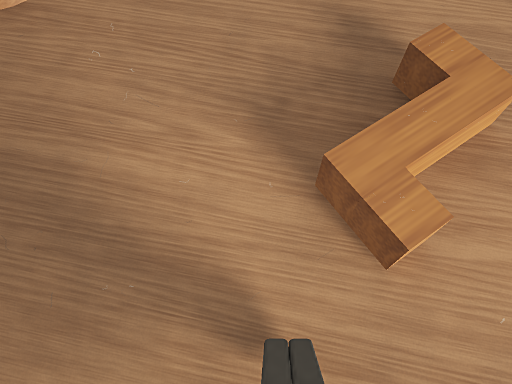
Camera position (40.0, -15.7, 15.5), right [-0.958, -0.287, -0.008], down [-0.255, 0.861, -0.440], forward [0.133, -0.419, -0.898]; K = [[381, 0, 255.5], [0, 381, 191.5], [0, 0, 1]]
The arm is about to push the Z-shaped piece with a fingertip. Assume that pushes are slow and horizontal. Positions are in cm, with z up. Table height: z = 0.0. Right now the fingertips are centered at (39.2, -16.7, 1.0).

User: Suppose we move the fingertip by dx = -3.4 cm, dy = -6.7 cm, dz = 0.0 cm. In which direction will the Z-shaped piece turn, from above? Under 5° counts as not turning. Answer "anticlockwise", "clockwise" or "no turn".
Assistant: anticlockwise

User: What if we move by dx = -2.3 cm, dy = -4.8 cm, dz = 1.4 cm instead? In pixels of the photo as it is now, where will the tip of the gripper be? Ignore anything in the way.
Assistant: (385, 237)

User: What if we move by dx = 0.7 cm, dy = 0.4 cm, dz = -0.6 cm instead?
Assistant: (263, 364)

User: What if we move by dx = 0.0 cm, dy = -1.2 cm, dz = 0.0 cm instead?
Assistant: (296, 321)

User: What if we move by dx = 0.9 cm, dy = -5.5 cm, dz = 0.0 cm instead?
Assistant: (299, 212)

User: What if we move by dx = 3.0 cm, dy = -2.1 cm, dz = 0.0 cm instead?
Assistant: (225, 276)
